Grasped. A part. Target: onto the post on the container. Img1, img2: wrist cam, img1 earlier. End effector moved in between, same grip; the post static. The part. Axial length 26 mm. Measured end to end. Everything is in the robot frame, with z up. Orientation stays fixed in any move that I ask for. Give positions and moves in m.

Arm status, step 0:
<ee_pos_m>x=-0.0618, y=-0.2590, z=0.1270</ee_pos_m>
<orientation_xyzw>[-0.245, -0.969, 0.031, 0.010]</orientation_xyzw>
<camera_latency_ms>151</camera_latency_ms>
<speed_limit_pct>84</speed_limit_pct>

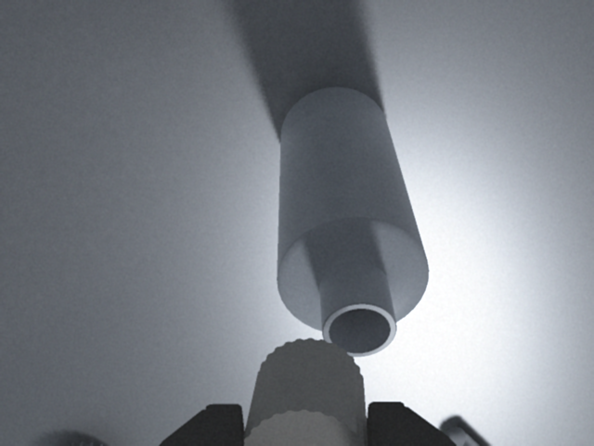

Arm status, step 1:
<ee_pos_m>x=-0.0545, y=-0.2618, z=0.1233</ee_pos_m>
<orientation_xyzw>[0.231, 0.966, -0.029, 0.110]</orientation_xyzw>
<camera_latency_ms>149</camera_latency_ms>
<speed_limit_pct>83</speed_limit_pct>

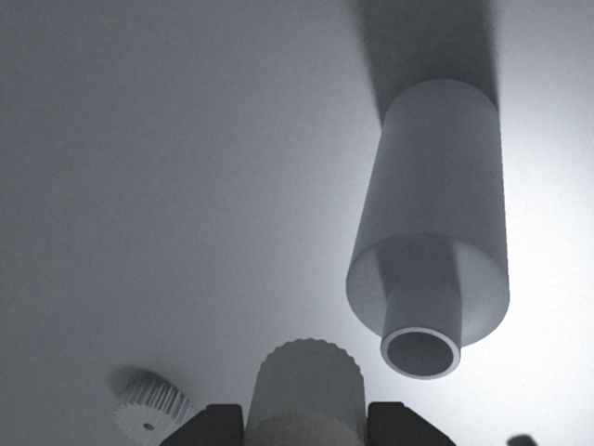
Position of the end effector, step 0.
x=-0.0618, y=-0.2590, z=0.1270

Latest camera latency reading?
149 ms

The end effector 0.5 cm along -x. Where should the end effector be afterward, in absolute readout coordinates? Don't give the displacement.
x=-0.0595, y=-0.2618, z=0.1233
